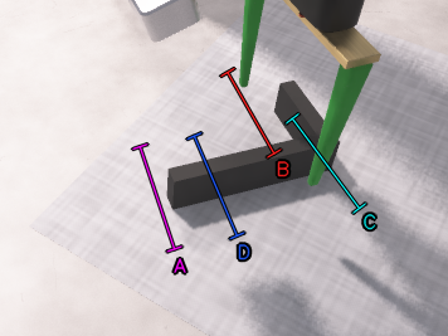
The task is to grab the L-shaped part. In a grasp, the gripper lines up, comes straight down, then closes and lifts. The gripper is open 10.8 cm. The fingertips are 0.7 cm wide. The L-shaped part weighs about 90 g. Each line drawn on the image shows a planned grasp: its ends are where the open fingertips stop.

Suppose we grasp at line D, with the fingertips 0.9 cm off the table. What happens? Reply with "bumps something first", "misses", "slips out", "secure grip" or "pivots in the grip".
secure grip
